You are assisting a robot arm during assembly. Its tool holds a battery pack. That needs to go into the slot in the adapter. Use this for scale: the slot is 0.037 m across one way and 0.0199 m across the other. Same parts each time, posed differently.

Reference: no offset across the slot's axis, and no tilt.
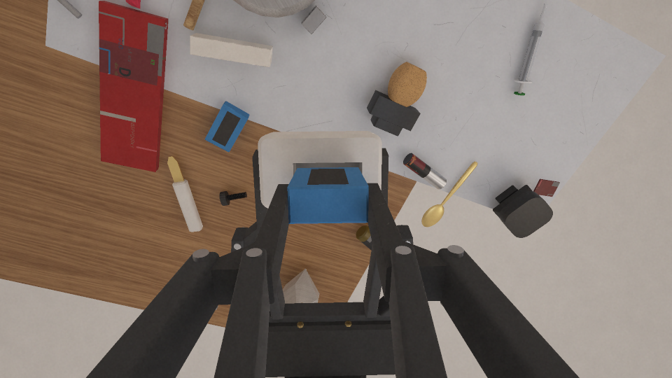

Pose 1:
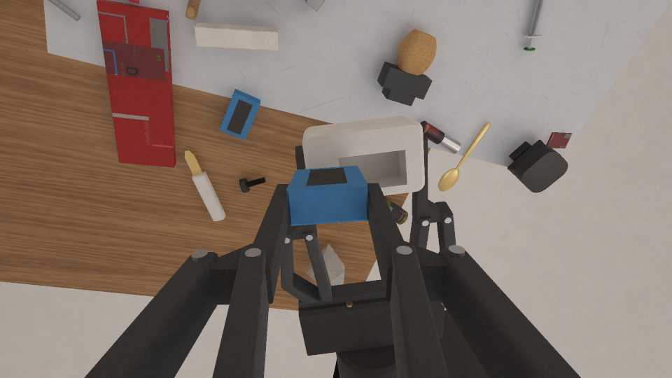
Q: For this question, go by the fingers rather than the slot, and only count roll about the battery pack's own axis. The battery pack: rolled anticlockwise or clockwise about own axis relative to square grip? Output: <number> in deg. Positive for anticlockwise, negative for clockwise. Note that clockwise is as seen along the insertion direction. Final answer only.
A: 3

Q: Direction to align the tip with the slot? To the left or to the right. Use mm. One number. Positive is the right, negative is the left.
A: 25.1

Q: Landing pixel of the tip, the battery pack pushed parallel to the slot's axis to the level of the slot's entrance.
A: (327, 178)

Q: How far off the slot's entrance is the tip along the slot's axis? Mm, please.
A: 7.0 mm

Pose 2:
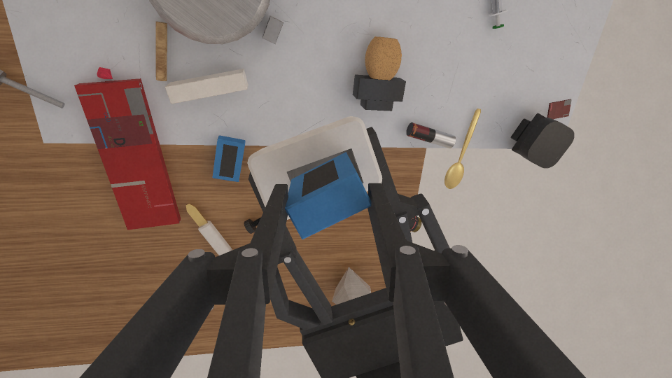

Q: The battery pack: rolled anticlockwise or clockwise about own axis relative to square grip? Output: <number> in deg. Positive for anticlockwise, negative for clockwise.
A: 26

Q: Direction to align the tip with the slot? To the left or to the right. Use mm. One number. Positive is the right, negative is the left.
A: 0.1

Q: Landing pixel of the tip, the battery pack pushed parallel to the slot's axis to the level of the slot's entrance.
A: (325, 177)

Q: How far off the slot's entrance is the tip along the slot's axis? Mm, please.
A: Can't tell exactly when looking along the axis: probably 0 to 4 mm. A look from the side would help.

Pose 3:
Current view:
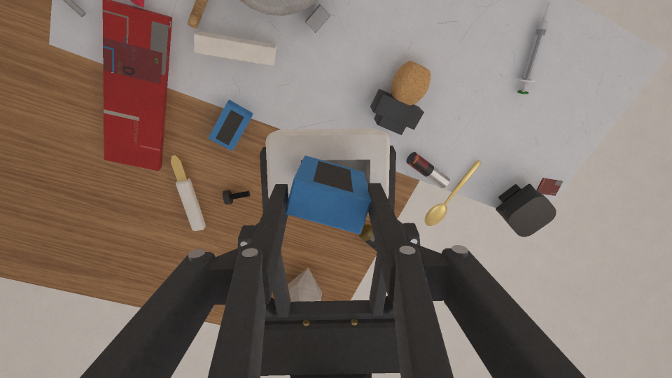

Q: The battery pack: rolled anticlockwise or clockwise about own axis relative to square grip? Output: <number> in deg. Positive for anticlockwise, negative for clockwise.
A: -17

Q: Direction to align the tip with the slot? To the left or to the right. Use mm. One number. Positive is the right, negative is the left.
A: 2.8

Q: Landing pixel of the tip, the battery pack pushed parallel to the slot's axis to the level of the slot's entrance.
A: (330, 176)

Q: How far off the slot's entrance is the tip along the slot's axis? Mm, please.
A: Can't tell exactly when looking along the axis: probably 0 to 4 mm. A look from the side would help.

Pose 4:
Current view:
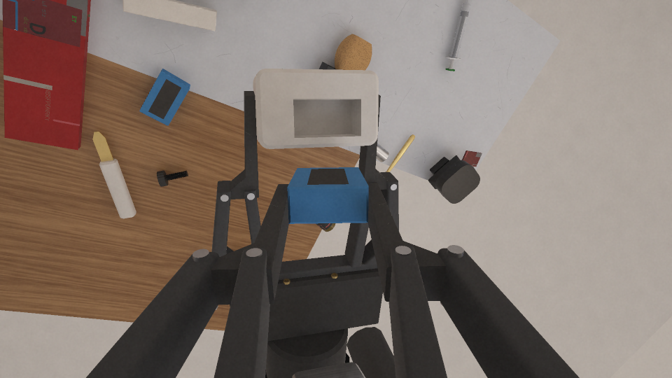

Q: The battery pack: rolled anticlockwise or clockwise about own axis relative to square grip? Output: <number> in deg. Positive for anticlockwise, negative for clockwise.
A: 0

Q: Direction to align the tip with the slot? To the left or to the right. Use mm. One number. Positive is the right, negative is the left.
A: 1.8

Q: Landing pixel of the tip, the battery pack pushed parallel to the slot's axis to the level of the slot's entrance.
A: (325, 179)

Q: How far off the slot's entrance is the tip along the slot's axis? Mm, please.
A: Can't tell exactly when looking along the axis: probably 0 to 9 mm. A look from the side would help.

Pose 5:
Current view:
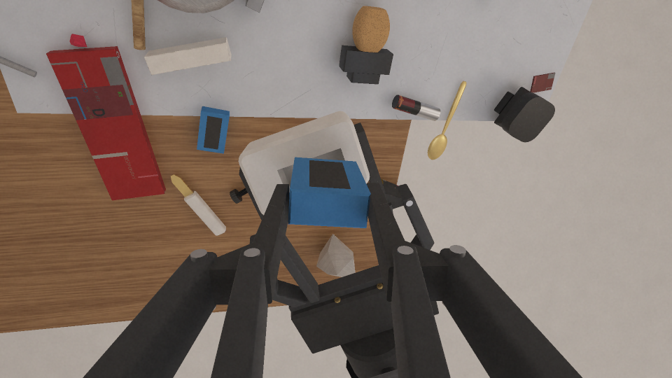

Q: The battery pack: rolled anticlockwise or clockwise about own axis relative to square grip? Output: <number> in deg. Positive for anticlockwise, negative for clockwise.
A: -5

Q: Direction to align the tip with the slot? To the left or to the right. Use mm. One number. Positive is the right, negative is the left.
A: -5.3

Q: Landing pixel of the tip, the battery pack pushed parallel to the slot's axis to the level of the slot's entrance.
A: (323, 168)

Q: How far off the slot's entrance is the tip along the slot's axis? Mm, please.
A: 7.9 mm

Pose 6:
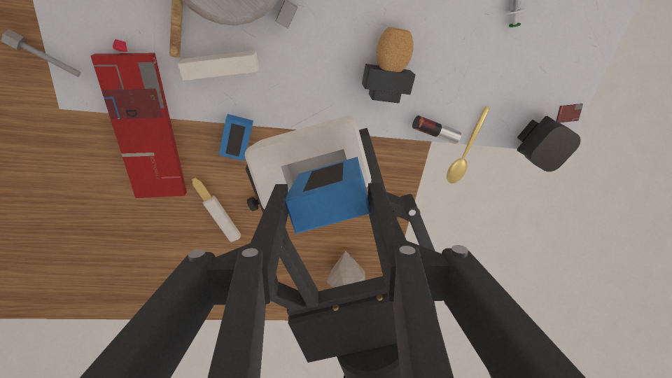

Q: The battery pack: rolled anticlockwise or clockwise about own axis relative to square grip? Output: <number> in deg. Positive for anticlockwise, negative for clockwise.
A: 16

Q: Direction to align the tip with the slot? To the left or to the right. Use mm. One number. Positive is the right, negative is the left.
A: -9.0

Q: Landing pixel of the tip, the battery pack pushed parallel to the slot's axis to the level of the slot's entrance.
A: (332, 173)

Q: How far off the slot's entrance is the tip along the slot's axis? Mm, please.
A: Can't tell exactly when looking along the axis: probably 0 to 15 mm. A look from the side would help.

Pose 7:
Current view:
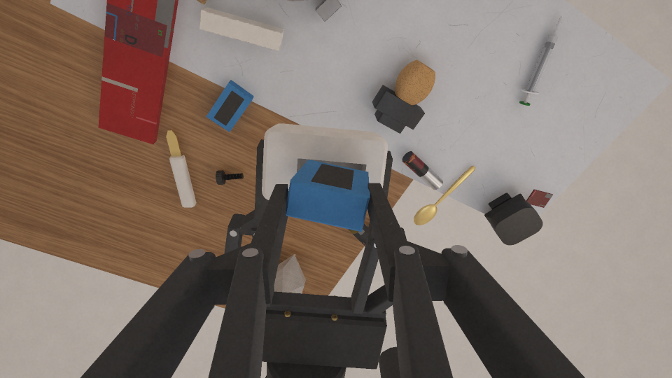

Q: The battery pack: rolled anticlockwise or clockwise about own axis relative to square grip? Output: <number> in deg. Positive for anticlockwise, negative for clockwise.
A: -12

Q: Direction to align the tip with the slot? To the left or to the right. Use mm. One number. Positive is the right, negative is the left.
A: -2.8

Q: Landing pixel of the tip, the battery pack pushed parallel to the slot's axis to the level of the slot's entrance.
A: (335, 178)

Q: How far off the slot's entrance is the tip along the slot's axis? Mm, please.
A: Can't tell exactly when looking along the axis: probably 0 to 5 mm. A look from the side would help.
